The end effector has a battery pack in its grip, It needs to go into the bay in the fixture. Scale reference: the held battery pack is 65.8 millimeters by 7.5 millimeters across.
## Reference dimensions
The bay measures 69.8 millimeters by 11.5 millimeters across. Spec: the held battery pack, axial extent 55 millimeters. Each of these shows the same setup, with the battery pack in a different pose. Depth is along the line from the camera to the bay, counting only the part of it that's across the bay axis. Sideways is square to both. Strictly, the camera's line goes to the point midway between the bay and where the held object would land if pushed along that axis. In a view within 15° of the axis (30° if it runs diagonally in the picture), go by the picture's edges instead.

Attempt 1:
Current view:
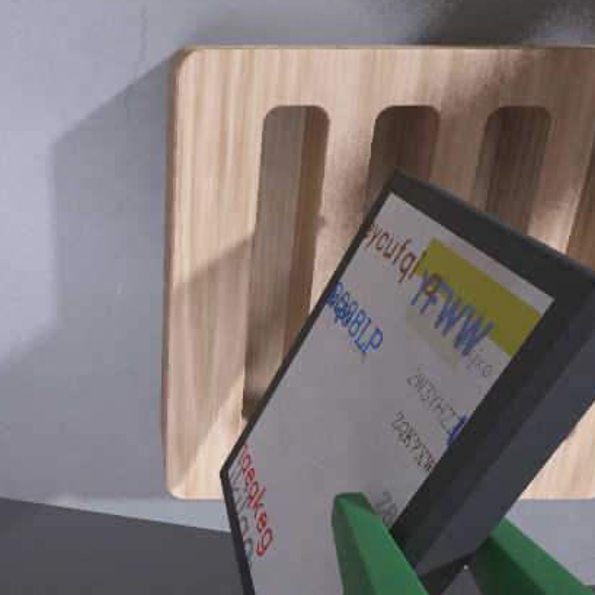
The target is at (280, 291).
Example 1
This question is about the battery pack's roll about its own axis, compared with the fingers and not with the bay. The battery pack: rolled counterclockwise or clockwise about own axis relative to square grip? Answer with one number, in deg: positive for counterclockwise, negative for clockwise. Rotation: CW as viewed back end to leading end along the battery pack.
-23
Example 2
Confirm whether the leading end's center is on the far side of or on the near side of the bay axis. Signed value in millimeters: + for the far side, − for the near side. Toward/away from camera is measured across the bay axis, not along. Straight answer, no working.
6
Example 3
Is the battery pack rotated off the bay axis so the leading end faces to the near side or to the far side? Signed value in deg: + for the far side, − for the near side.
0
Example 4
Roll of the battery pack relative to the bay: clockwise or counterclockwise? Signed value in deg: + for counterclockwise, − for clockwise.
-23

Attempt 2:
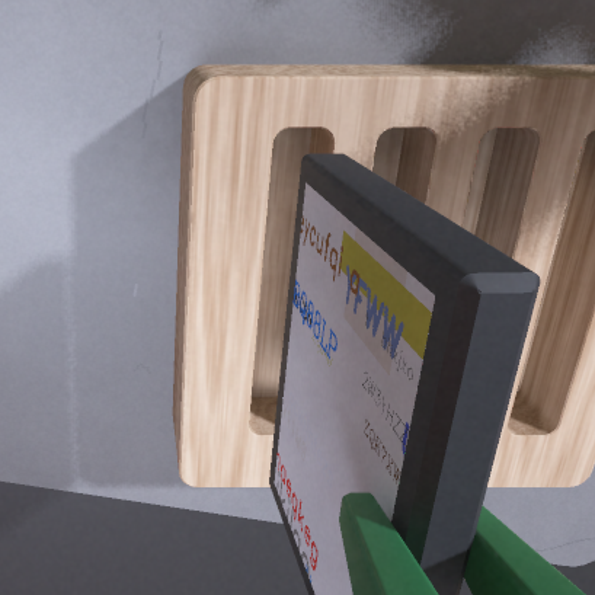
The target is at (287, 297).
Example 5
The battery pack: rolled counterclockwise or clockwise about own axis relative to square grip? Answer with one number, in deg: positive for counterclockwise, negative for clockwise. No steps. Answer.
0
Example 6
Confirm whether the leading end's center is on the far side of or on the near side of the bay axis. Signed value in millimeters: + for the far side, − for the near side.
-3
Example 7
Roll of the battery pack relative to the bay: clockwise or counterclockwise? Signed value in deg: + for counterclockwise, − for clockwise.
0

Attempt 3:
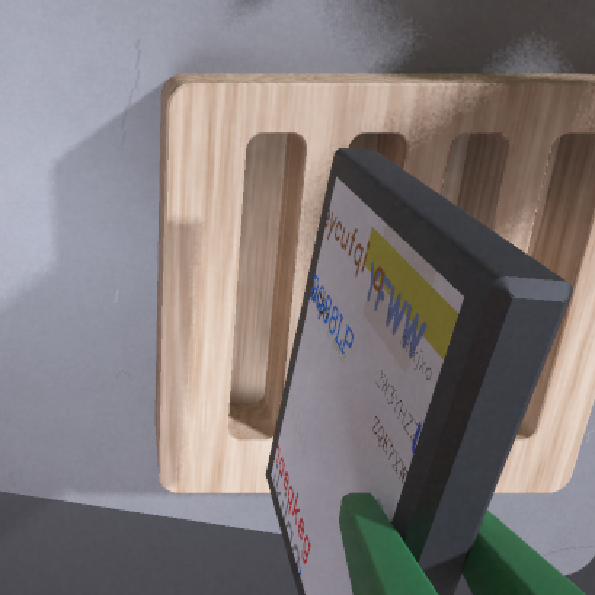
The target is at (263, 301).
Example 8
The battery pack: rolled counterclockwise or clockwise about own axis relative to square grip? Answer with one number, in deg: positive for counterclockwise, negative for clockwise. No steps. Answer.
-5
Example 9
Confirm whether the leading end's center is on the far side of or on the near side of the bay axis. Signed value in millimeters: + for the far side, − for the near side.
0
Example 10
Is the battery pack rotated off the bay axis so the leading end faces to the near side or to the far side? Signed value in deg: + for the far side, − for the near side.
-2
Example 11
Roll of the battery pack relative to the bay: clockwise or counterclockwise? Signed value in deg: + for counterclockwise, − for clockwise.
-5

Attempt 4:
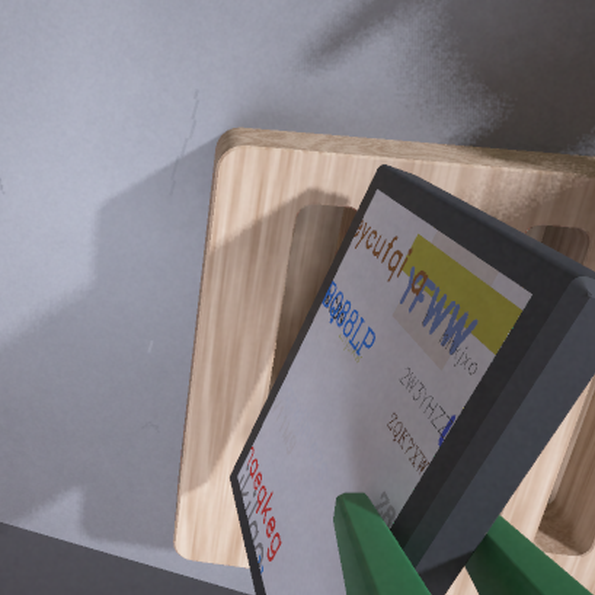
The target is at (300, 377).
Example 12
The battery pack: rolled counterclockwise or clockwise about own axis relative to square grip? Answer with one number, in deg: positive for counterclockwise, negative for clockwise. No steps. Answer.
-19
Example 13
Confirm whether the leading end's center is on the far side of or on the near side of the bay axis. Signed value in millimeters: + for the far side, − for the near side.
-11
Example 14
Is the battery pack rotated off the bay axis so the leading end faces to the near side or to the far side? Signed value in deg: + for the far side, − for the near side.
-3
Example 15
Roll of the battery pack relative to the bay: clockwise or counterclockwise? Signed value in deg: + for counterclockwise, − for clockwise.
-15

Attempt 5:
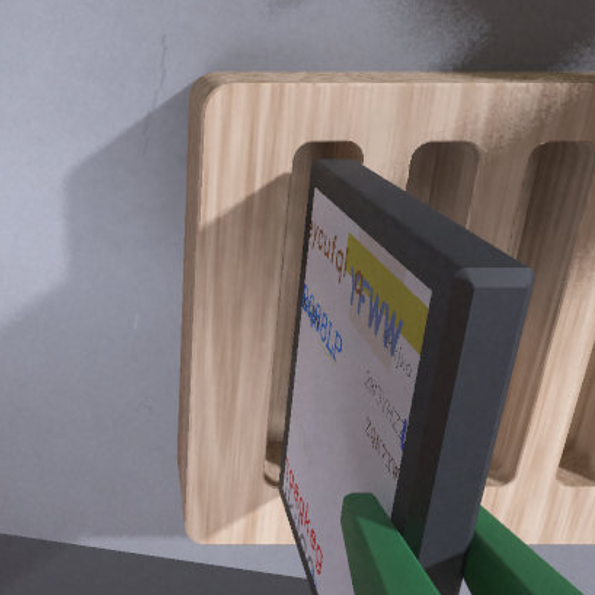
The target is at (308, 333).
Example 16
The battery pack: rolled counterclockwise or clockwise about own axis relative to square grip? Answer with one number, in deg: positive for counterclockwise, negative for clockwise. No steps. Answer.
0
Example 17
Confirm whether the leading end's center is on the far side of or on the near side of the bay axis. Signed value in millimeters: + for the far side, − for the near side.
0
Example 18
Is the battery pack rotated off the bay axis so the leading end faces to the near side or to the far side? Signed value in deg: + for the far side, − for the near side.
0
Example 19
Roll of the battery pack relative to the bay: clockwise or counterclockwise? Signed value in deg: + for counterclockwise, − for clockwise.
0

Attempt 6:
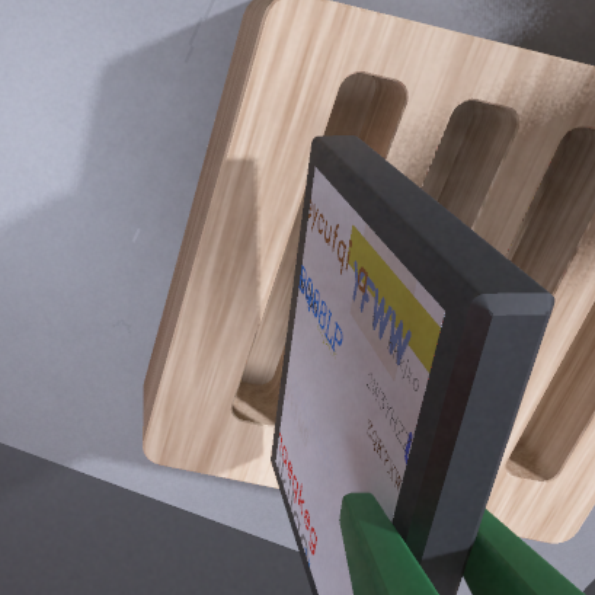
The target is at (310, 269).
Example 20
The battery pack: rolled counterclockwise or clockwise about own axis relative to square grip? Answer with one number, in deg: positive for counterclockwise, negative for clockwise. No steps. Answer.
0
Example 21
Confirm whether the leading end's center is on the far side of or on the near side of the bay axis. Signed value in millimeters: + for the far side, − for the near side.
4
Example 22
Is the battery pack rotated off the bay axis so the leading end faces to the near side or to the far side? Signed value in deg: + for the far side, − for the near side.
-6
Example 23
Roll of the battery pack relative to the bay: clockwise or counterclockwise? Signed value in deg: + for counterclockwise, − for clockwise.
13

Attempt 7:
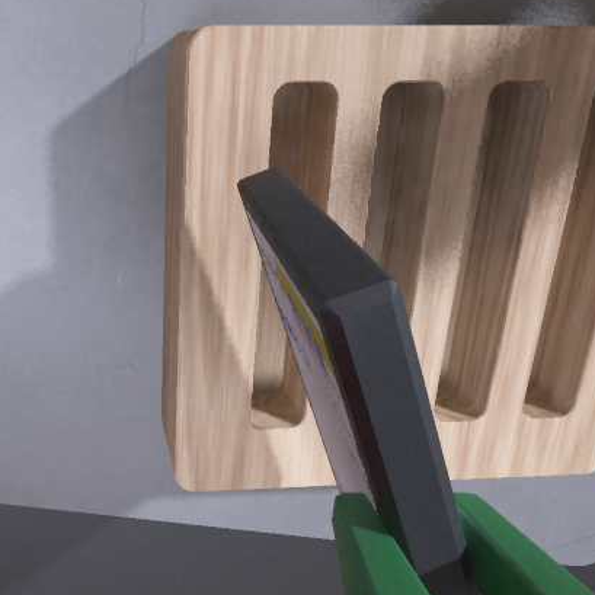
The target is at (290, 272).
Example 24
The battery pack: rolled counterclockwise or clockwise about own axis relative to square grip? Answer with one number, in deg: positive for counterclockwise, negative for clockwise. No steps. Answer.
21
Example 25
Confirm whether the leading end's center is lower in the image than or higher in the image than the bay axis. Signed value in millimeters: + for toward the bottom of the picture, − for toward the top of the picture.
9
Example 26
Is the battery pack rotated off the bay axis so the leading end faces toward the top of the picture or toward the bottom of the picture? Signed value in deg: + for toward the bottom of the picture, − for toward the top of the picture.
-2
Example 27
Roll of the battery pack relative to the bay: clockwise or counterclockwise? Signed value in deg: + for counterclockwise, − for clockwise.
21

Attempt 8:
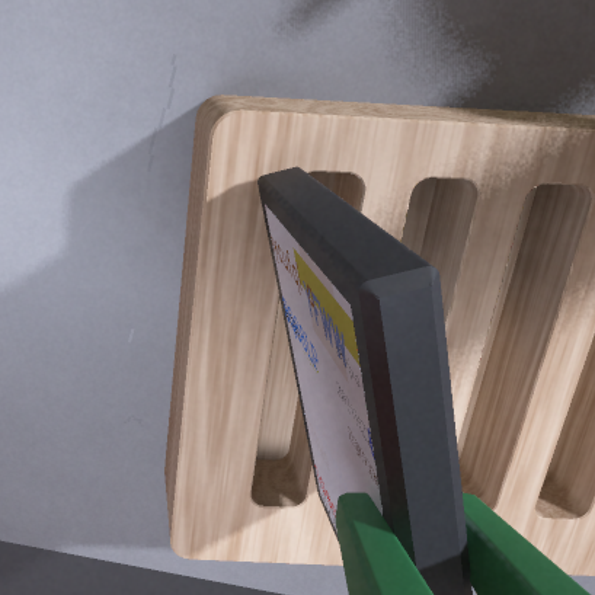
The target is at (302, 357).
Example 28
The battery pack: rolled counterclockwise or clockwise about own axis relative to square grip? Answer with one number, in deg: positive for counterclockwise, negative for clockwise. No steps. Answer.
15
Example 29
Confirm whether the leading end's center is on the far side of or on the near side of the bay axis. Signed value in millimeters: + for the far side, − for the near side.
-3
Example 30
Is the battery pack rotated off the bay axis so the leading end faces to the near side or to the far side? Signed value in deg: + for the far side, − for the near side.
1
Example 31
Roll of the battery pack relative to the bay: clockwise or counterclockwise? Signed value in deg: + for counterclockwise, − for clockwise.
18
